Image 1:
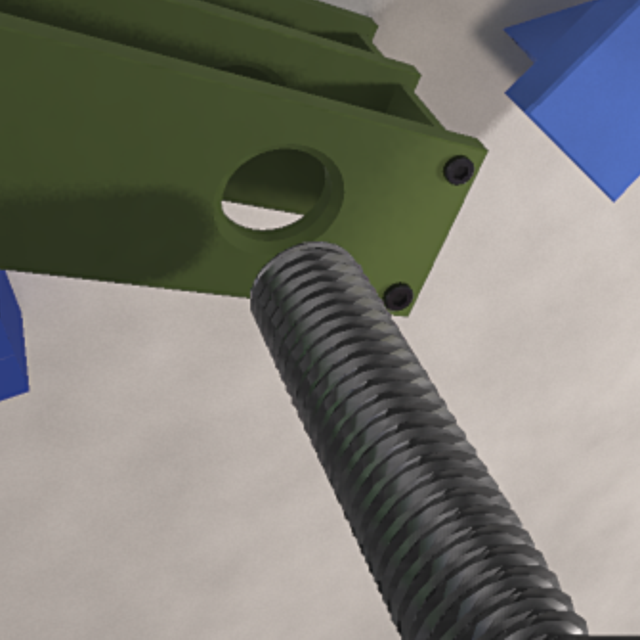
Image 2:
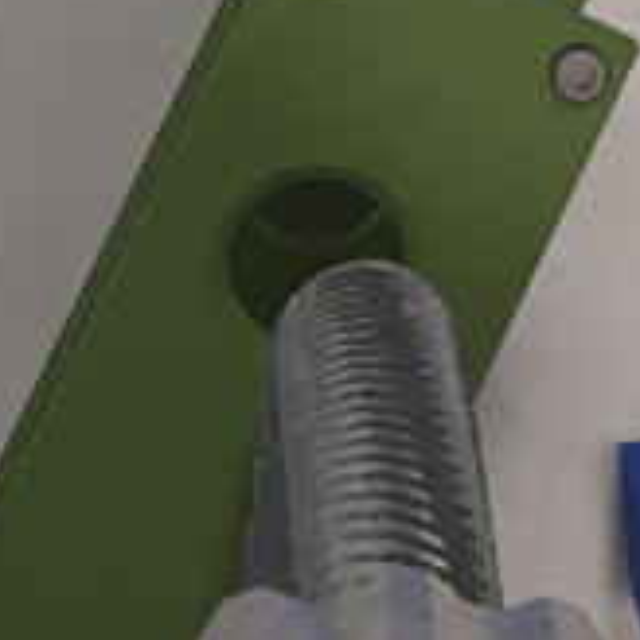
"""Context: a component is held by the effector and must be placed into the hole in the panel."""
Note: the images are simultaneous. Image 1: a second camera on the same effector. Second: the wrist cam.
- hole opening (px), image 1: (280, 200)
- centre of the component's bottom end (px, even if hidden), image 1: (304, 286)
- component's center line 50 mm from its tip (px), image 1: (406, 472)
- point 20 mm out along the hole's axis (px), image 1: (308, 255)
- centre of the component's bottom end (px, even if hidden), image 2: (367, 352)
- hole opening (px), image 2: (316, 274)
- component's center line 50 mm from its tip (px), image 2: (371, 564)
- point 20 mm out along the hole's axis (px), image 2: (315, 335)
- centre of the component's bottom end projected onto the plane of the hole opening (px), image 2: (363, 285)
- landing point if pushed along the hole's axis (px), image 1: (275, 225)

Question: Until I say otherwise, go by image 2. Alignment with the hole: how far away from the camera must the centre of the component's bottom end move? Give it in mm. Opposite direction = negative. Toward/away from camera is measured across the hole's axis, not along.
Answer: -1.5

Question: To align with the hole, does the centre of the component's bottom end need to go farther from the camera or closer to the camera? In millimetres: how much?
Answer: closer, 1.5 mm

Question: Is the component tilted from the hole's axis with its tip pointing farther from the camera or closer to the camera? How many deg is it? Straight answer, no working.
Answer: farther, 1 deg

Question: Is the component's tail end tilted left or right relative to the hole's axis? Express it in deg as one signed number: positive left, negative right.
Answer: 1

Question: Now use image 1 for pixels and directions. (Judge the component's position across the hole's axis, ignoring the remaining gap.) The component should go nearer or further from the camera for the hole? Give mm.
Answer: Nearer, 4.7 mm.

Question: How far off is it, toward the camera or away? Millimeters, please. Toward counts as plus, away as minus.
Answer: -4.7 mm
